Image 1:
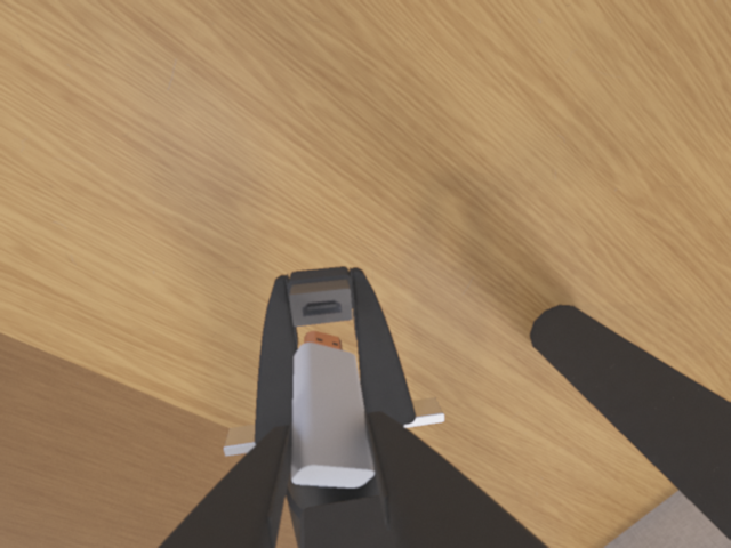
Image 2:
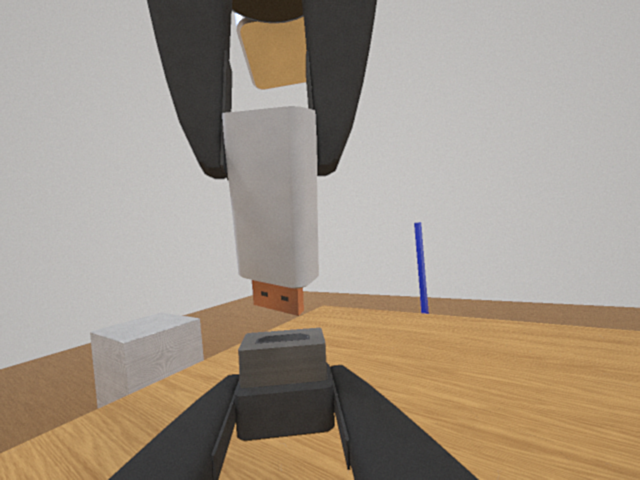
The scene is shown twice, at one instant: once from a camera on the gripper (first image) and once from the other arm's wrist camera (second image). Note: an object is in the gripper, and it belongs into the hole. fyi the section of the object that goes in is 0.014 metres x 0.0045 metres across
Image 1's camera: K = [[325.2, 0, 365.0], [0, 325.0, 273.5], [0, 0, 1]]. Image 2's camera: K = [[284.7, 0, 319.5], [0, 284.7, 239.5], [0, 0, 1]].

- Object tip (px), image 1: (324, 337)
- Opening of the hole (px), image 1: (321, 307)
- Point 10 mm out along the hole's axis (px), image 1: (322, 320)
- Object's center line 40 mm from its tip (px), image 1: (332, 445)
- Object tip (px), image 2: (280, 307)
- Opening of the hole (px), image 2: (283, 337)
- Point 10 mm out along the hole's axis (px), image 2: (281, 303)
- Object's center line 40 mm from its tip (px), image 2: (270, 150)
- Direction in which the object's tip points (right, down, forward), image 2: [0.02, 0.96, 0.28]
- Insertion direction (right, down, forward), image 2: [0.05, 1.00, 0.01]
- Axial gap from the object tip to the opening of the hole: 10.7 mm
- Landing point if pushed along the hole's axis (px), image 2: (282, 346)
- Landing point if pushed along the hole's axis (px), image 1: (323, 323)

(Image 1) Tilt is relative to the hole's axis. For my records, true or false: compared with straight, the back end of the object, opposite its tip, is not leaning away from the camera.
False

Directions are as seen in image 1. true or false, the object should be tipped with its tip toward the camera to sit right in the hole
false

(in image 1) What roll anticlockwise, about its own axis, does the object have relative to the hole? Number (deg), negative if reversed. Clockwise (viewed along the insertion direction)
-31

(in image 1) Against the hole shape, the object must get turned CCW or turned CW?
CCW

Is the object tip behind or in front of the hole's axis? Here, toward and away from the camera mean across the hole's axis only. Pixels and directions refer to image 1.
Behind

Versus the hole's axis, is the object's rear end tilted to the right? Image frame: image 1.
Yes

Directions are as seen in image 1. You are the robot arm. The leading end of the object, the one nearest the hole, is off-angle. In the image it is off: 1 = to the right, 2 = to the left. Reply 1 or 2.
2
